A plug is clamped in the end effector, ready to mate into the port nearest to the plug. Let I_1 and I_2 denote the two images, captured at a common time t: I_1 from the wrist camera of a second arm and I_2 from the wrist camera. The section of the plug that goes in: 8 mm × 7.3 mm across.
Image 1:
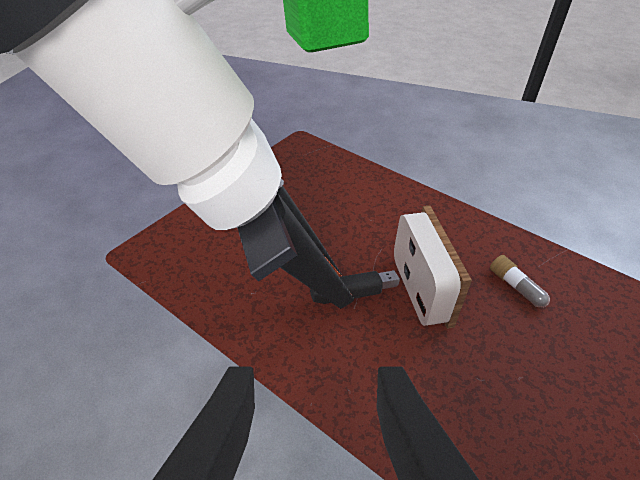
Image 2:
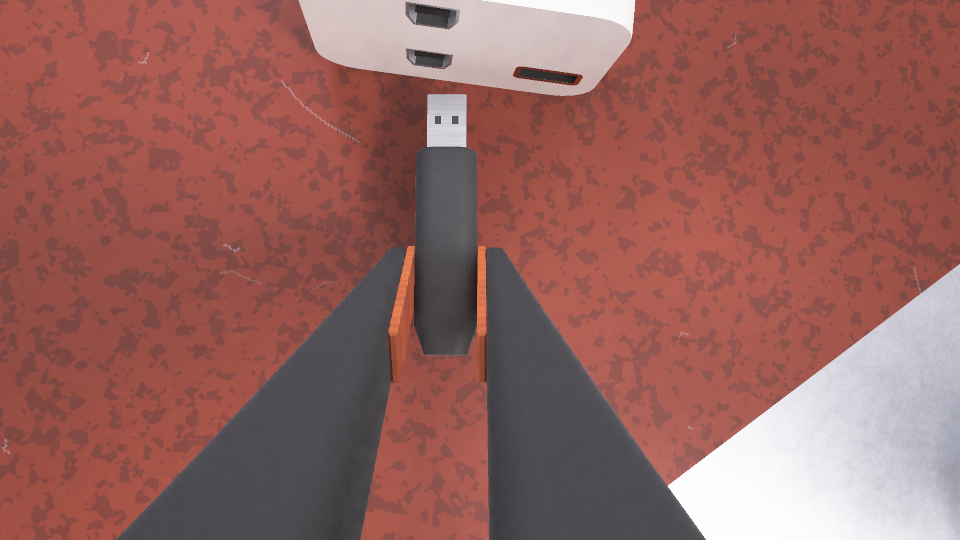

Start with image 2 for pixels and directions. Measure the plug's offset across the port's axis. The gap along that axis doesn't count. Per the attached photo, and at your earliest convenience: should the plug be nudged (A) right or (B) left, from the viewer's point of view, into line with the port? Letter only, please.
B
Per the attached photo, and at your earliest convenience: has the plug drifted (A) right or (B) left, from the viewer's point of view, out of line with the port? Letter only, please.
A
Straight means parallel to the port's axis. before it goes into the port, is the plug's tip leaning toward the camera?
no
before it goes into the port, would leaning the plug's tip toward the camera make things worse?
no
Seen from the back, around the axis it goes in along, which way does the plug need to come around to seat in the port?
Clockwise
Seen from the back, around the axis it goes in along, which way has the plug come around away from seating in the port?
Counterclockwise
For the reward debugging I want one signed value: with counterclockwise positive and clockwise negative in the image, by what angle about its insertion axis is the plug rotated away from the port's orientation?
6°
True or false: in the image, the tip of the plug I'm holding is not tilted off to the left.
False
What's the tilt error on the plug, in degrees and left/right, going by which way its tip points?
6° left
